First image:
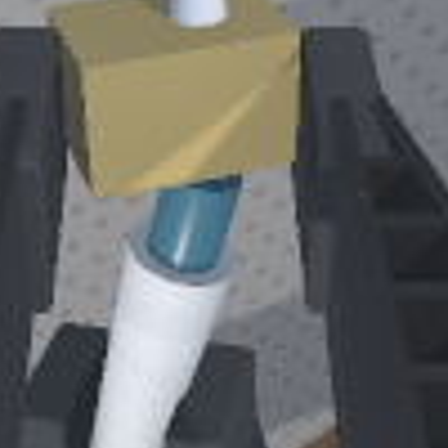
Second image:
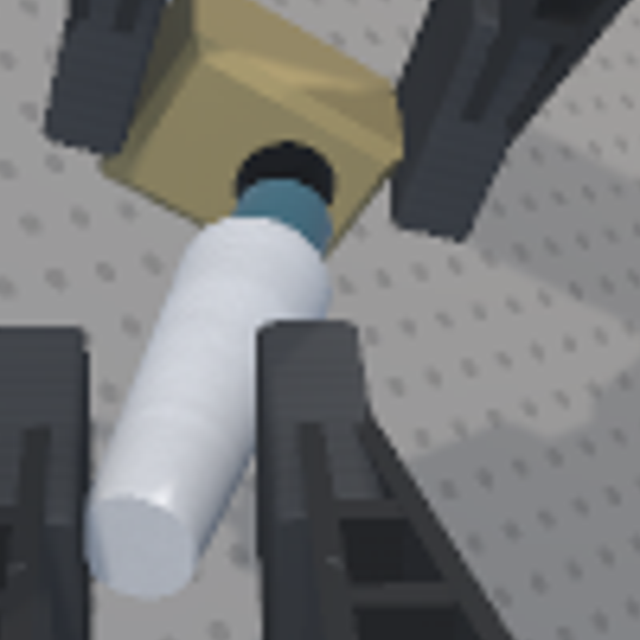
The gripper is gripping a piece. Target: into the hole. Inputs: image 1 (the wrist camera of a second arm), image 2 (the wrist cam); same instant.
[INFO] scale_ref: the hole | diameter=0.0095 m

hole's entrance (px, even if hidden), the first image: (203, 147)
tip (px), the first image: (205, 169)
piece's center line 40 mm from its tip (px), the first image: (134, 417)
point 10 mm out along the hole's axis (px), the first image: (206, 221)
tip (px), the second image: (284, 221)
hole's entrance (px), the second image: (284, 187)
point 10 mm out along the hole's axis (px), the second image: (291, 242)
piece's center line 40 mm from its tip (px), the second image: (169, 472)
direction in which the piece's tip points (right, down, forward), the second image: [0.25, -0.54, 0.81]
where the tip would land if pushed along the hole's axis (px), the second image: (281, 200)
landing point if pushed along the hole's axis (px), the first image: (204, 141)
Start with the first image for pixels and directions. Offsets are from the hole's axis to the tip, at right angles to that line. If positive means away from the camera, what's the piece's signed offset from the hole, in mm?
+1.4 mm
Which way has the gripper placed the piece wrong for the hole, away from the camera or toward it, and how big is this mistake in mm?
Away from the camera, 1.4 mm.
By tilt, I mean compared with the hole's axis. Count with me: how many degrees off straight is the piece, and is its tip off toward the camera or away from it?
3 degrees, toward the camera.
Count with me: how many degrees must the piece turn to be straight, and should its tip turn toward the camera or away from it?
3 degrees, away from the camera.
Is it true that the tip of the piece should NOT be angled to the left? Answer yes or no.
no
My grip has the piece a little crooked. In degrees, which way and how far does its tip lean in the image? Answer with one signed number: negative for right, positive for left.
-15°
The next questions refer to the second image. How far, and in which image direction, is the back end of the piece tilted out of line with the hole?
15° to the left
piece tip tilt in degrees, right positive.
15
